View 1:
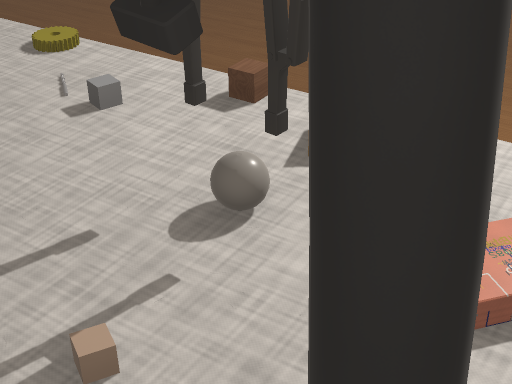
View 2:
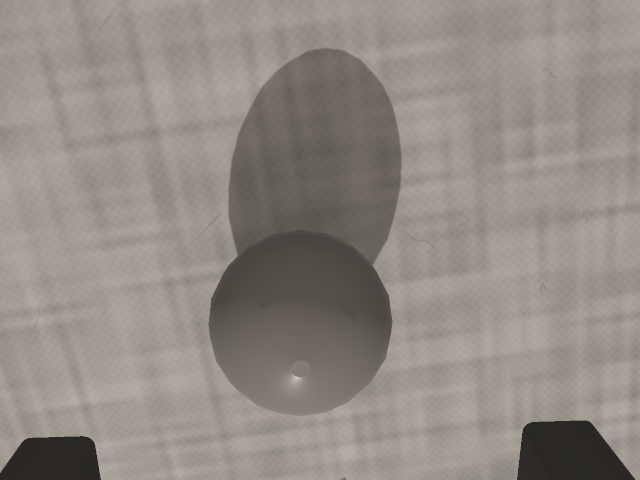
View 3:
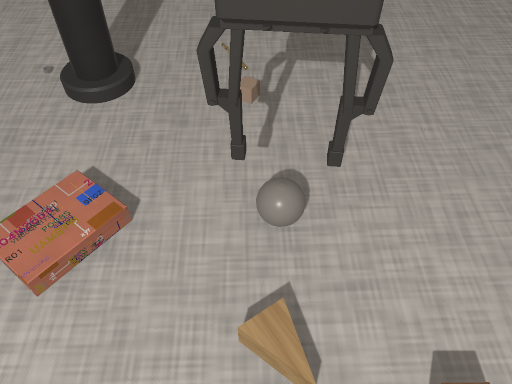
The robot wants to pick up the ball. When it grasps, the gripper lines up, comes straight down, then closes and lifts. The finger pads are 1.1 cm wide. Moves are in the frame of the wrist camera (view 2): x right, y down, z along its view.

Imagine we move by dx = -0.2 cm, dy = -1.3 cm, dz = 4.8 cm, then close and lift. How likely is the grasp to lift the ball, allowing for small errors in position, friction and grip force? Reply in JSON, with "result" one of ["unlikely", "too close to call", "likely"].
{"result": "too close to call"}
